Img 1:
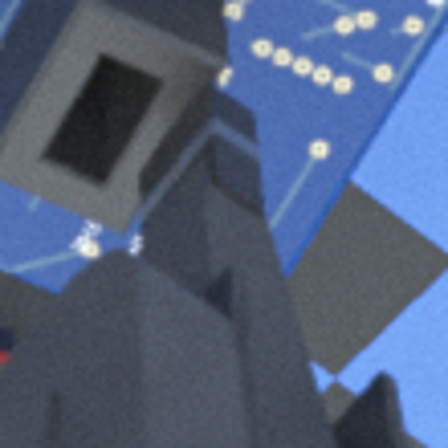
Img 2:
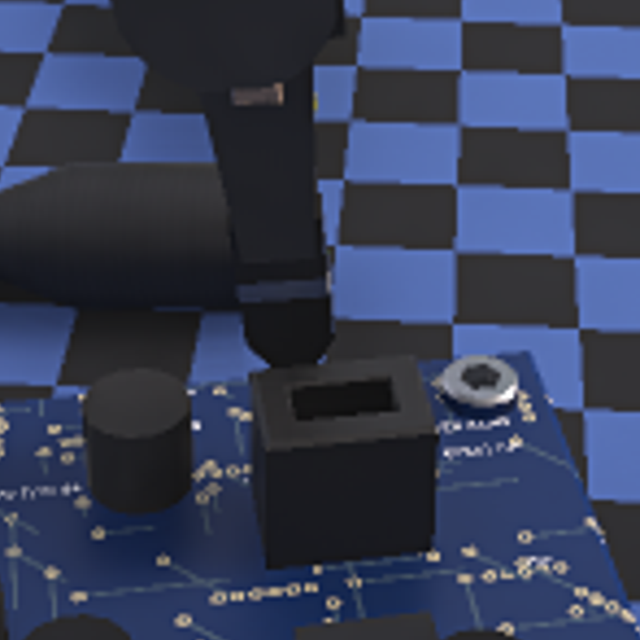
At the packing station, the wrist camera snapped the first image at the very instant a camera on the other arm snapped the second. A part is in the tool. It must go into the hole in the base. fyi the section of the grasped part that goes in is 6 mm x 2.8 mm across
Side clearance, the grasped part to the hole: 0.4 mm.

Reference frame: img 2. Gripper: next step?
Tilt the part's tail end 5° right and 4° farther from the camera, pivoting on its tip. Twist it 8° counterclockwise, as seen from its tail end. Move the part 3.3 mm right and 3.4 mm closer to the camera. Then push it straight in.

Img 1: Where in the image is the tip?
(195, 116)

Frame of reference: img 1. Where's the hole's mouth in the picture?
(103, 121)

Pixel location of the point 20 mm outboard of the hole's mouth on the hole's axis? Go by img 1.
(99, 375)

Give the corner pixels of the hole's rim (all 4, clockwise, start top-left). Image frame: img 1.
(103, 54), (165, 83), (104, 186), (42, 158)

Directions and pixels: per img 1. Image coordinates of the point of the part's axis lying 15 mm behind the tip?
(204, 267)

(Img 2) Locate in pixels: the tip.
(294, 359)

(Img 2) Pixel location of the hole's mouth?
(342, 397)

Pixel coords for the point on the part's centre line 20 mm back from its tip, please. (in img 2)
(263, 121)

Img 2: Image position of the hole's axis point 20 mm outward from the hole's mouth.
(345, 145)

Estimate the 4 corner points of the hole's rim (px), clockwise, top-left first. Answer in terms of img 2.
(288, 385), (387, 375), (397, 408), (296, 419)

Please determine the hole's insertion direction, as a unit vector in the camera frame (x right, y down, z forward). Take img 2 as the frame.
[-0.03, 0.82, 0.57]

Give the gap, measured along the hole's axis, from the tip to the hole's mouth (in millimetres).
0.5 mm

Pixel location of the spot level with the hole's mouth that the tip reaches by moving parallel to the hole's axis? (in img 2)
(294, 365)

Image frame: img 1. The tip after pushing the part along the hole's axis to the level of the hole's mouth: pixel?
(195, 110)

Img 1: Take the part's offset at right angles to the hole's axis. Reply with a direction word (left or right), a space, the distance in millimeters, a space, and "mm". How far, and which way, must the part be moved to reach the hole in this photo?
left 4.7 mm

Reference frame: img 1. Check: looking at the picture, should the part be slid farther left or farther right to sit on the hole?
Farther left
